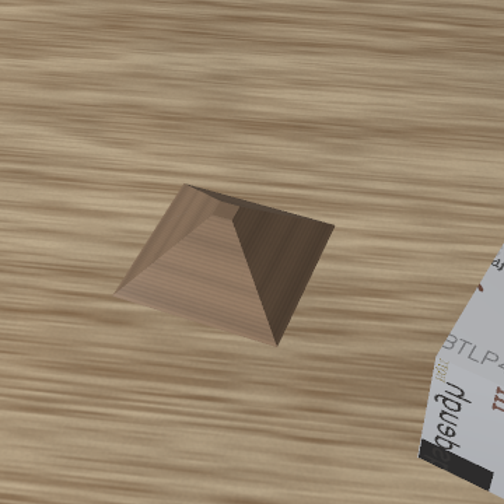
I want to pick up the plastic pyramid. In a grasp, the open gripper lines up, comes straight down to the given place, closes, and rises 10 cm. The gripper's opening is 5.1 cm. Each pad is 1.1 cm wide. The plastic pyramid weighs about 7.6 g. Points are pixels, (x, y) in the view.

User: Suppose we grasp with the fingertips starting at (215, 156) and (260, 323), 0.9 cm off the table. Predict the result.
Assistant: It slips out of the fingers as they lift.
